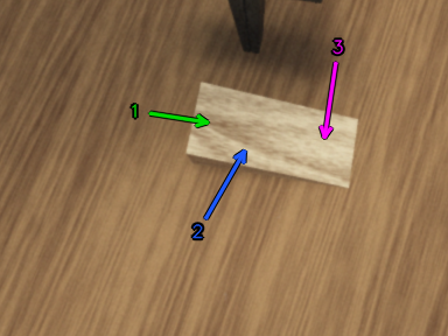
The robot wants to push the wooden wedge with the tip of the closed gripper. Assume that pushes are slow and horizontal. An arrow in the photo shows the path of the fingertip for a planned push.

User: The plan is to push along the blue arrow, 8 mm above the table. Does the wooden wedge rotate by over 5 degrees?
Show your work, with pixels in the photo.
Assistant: The push goes from [206, 217] to [244, 151].
In the photo, it goes mostly up.
The center of mass is at [254, 134].
The push's line passes through the center of mass.
Pushing up, through the center of mass, slides it with almost no turn.
Answer: No.
